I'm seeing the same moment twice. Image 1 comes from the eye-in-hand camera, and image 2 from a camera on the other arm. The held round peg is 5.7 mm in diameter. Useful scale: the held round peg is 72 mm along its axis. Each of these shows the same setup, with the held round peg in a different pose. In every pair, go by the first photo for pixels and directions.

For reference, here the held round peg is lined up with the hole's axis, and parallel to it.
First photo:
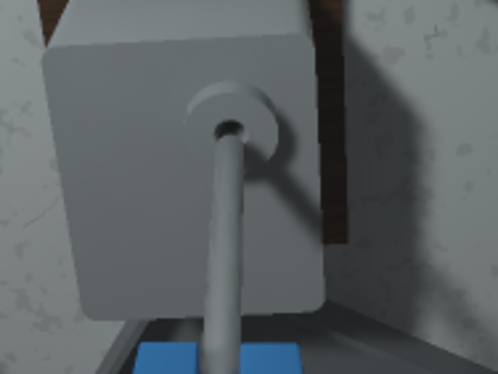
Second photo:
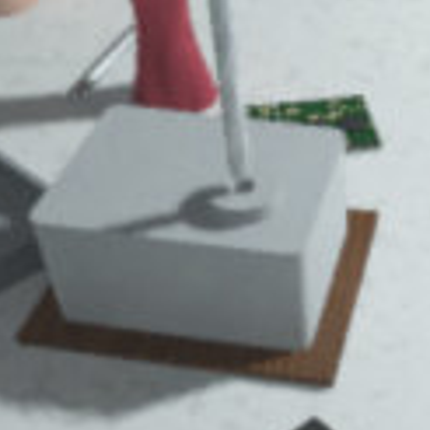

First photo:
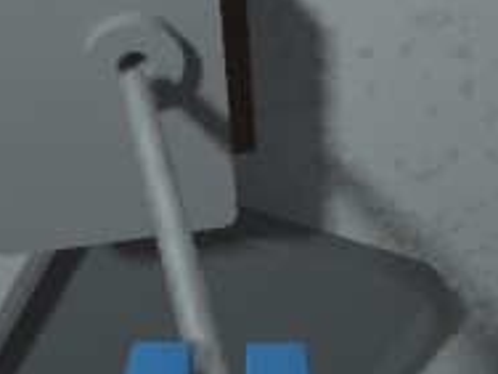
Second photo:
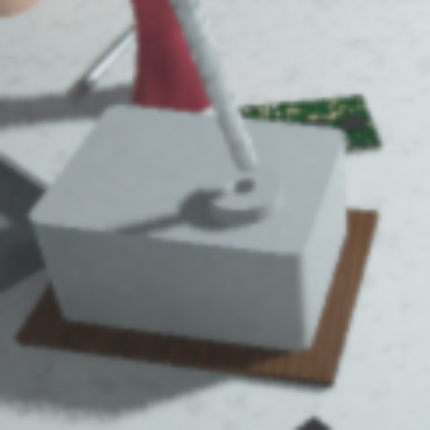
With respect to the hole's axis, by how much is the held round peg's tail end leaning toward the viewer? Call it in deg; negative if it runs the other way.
-9

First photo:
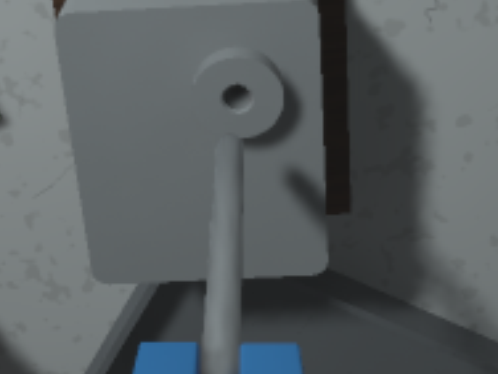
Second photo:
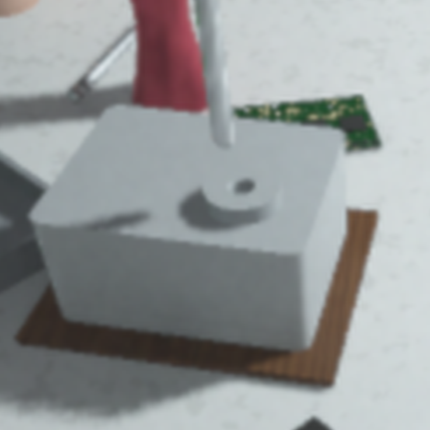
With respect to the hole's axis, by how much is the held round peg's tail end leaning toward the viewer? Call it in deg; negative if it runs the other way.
0

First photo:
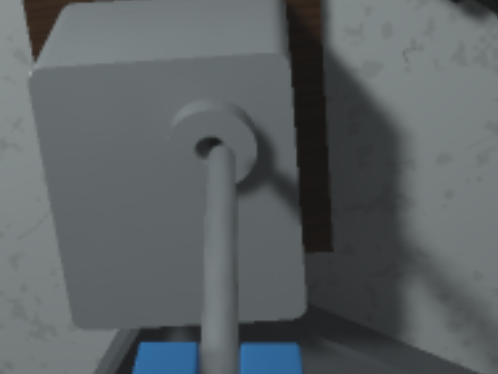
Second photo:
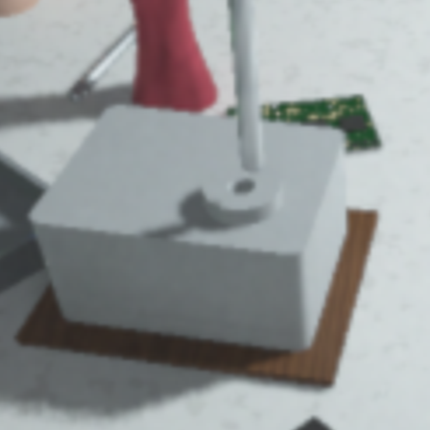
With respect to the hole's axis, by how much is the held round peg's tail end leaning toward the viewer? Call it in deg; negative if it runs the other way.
2
